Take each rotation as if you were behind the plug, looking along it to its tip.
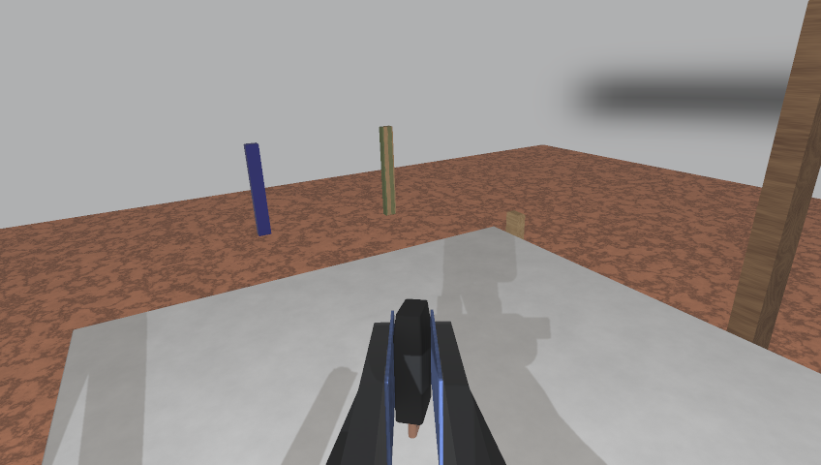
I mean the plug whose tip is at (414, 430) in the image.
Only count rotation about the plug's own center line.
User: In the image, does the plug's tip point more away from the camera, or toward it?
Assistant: Away
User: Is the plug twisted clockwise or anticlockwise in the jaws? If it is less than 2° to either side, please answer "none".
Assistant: Clockwise
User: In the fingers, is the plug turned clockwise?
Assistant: Yes
